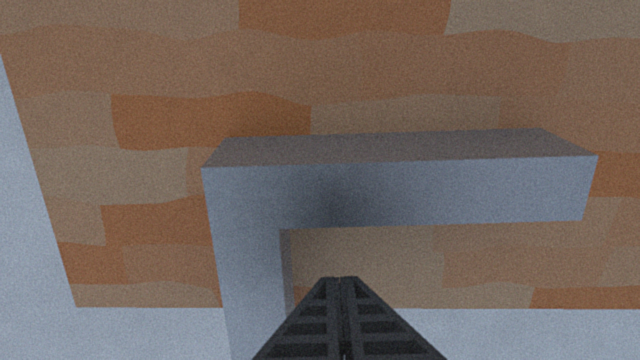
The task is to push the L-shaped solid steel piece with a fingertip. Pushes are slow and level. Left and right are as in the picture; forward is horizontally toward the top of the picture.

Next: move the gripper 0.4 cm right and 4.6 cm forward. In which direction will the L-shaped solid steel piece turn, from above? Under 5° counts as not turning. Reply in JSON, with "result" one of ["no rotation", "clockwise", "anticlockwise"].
{"result": "no rotation"}

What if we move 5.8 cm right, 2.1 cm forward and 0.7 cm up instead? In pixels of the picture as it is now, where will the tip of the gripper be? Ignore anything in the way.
(572, 237)
